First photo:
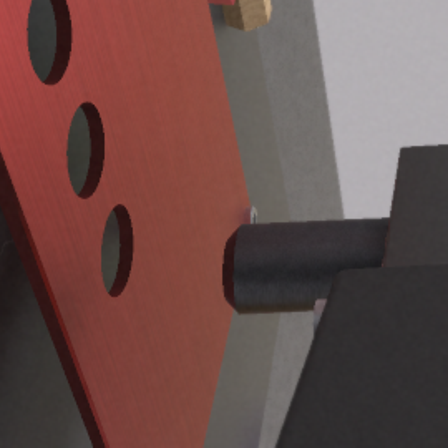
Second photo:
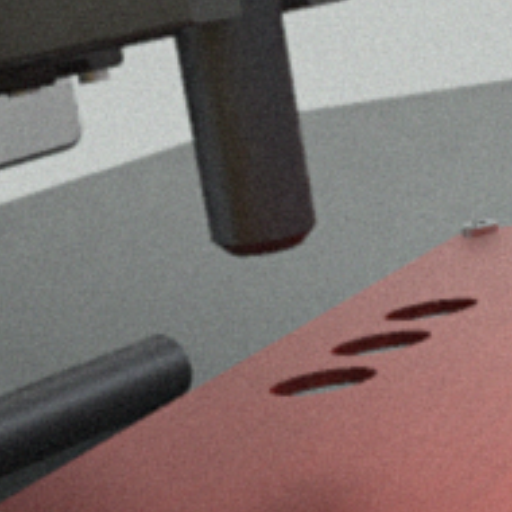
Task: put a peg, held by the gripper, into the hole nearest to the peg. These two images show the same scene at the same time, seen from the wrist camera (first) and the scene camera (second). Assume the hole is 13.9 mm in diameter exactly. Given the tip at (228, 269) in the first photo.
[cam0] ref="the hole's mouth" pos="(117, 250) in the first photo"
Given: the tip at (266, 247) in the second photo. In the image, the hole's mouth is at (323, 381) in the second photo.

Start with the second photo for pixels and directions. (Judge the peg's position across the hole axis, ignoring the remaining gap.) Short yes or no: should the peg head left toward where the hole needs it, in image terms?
No

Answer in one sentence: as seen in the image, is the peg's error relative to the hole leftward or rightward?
Its error is leftward.

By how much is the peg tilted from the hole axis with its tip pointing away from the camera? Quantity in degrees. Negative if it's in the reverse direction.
3.4

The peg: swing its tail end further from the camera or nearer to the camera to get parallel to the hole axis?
further

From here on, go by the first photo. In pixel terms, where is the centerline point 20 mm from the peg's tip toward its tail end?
(359, 263)

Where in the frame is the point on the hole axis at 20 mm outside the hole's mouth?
(245, 243)

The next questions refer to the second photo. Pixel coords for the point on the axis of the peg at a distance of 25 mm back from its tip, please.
(230, 40)

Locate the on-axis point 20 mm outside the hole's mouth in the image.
(294, 223)

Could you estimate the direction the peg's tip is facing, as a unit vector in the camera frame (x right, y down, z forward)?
[0.15, 0.92, 0.35]

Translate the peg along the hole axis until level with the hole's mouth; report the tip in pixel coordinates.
(292, 386)

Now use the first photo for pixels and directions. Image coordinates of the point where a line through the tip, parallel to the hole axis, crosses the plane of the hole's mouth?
(113, 275)
